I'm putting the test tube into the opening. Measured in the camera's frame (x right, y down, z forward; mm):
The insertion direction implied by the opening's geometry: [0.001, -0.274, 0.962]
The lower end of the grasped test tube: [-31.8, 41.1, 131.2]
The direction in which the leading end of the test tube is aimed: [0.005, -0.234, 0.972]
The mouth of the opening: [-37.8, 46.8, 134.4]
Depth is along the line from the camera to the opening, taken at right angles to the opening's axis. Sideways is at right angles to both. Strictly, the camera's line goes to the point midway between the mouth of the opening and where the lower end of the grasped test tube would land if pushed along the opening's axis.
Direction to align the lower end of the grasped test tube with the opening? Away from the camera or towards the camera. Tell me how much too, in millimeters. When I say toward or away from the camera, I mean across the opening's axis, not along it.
8 mm away
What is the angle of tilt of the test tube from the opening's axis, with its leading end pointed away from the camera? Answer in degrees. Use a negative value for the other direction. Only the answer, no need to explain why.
+2.0
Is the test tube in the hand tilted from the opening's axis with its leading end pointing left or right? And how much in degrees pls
1.2° right
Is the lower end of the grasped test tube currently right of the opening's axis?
yes
